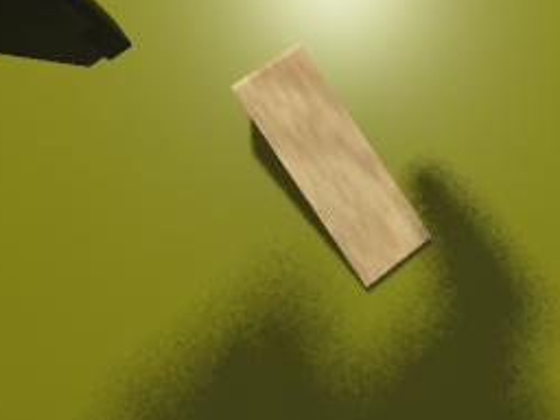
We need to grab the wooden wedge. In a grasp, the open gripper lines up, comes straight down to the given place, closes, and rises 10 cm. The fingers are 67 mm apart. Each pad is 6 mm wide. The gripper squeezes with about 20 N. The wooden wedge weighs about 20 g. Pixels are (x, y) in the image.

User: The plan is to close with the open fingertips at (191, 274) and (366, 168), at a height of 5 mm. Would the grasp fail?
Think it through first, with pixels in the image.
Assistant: Way in: a finger hits the wooden wedge at (361, 151).
Answer: Yes.
